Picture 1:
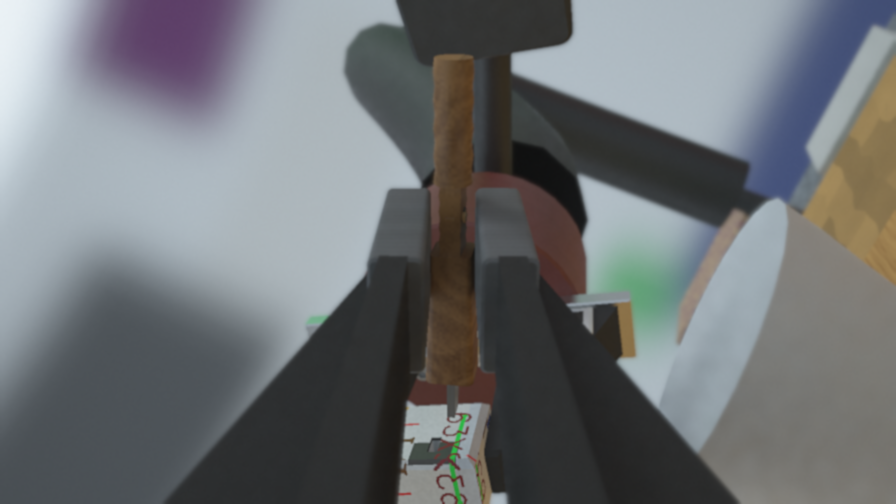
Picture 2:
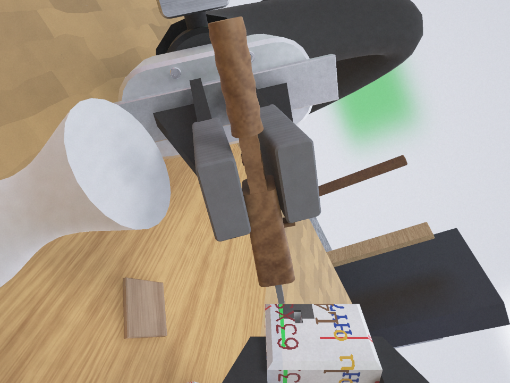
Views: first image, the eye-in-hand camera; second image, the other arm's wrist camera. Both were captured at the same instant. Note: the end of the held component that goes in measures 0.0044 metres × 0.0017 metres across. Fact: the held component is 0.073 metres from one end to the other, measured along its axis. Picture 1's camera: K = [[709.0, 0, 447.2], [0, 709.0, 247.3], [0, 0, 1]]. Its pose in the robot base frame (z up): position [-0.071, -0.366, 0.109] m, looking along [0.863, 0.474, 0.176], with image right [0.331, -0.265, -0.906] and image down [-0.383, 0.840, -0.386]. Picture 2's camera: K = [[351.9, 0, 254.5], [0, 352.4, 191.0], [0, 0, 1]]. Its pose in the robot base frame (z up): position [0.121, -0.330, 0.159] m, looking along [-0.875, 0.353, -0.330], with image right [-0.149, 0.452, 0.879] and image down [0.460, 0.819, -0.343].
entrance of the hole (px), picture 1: [434, 444]
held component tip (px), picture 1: [452, 411]
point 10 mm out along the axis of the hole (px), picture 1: [425, 405]
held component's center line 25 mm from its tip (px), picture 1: [452, 306]
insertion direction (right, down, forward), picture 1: [0.18, 0.92, 0.34]
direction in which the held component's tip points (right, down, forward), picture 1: [0.00, 0.93, 0.38]
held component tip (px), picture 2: [281, 298]
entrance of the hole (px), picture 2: [298, 316]
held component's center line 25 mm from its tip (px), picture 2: [266, 226]
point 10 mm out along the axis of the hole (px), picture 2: [300, 291]
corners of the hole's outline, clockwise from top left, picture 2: [293, 310], [301, 310], [303, 323], [295, 323]
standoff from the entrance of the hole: 7.8 mm
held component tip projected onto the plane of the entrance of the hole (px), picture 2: [280, 317]
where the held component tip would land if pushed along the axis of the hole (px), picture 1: [458, 442]
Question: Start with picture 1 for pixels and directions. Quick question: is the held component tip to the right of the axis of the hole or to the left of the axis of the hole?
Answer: right
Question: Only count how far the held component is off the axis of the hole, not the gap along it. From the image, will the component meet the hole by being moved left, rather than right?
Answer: Yes
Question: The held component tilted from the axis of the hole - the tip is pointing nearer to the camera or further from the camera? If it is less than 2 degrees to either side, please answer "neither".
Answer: further
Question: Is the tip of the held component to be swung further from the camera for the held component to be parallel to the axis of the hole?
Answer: no
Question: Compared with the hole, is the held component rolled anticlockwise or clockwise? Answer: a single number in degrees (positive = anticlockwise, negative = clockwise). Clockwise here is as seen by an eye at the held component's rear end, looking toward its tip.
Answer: 1
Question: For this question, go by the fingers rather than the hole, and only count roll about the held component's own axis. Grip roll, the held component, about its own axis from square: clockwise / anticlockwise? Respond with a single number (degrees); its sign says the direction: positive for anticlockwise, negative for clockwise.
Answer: -9
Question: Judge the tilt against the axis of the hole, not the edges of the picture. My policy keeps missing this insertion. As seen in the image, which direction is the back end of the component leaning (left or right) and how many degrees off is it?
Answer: Right, 10 degrees
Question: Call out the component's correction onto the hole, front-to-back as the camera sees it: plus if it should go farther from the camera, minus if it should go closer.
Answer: +1.2 mm
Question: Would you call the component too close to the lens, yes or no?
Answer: Yes
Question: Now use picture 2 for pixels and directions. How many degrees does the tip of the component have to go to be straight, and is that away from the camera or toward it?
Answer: 2°, toward the camera
